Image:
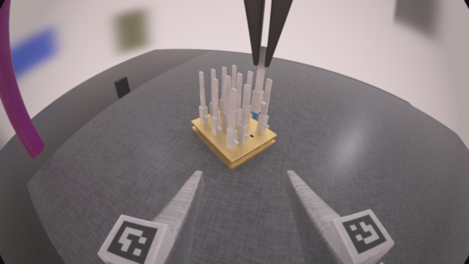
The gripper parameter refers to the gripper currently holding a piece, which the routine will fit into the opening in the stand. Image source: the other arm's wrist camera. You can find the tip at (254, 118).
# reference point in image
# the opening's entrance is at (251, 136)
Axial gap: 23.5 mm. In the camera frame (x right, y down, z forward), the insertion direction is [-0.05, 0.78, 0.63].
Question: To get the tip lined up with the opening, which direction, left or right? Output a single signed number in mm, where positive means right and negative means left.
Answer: -0.2
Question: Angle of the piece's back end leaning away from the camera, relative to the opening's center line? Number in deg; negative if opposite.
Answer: 0
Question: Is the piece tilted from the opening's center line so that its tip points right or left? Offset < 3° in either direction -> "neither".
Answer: neither
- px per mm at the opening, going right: 0.9
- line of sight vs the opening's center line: 50°
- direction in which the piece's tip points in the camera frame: [-0.05, 0.77, 0.63]
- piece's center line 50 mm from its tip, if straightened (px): (260, 73)
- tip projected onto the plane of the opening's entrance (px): (252, 136)
